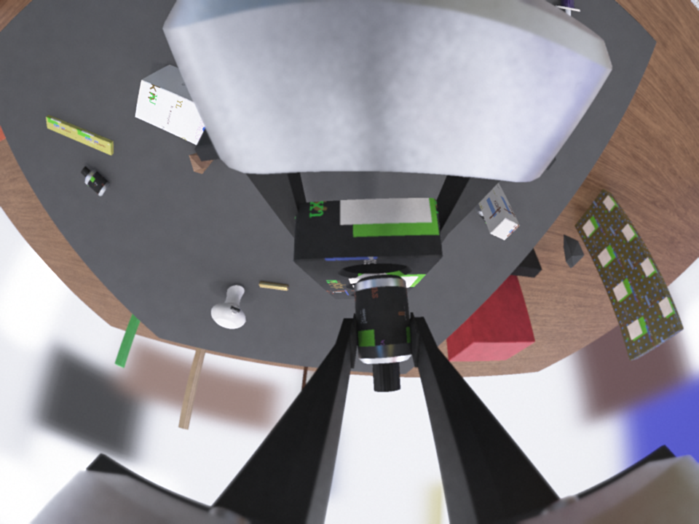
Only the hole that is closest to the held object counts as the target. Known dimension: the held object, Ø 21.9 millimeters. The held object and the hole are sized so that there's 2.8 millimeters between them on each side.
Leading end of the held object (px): [379, 279]
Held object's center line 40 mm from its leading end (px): [386, 375]
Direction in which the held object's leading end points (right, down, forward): [-0.06, -0.96, 0.28]
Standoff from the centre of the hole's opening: 3.1 mm
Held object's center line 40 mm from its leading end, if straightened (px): [381, 375]
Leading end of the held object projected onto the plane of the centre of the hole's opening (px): [379, 272]

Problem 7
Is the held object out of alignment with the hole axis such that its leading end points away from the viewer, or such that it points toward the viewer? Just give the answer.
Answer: Away

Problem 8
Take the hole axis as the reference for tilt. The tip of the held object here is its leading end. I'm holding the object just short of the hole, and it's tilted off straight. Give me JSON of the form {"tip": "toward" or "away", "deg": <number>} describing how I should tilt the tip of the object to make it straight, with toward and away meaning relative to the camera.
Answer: {"tip": "toward", "deg": 2}

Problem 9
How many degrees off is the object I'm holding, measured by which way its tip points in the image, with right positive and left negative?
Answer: -3°

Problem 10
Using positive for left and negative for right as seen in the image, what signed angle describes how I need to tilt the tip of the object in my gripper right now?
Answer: -3°

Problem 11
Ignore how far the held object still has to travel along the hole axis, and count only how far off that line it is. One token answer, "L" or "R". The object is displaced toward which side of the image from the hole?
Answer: R

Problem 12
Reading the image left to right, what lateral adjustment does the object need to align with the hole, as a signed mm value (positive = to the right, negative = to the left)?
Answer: -1.8 mm
